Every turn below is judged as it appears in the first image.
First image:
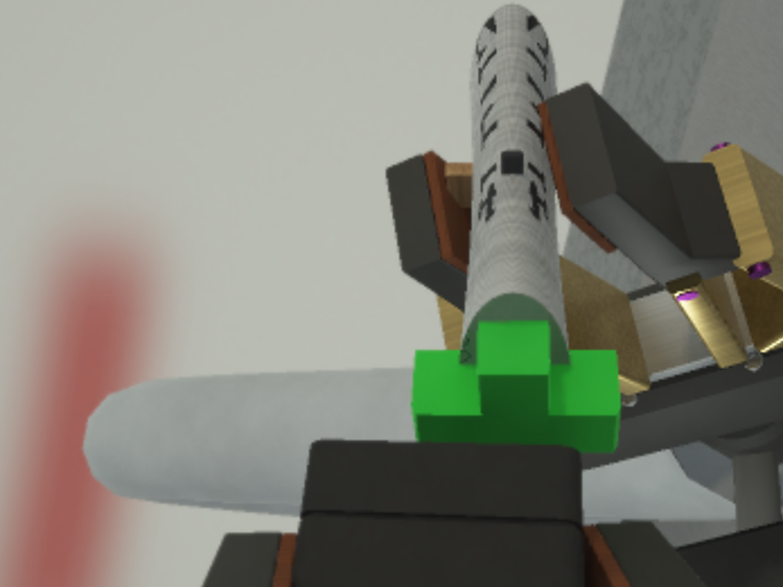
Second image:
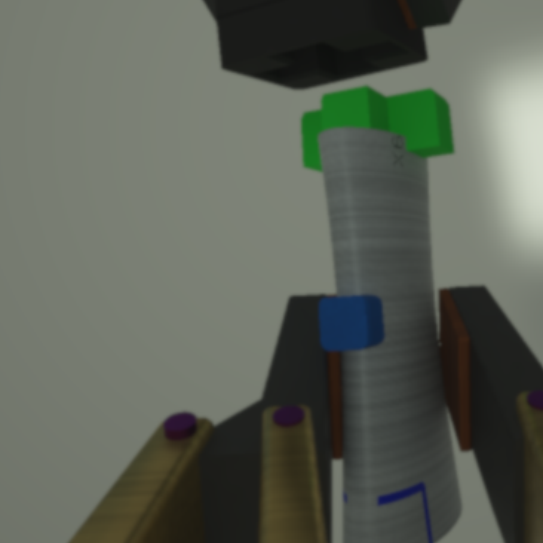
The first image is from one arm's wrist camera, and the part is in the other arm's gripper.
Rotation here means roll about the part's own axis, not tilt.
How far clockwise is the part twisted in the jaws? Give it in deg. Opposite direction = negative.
26
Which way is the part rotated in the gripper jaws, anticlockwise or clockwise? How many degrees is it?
26° clockwise
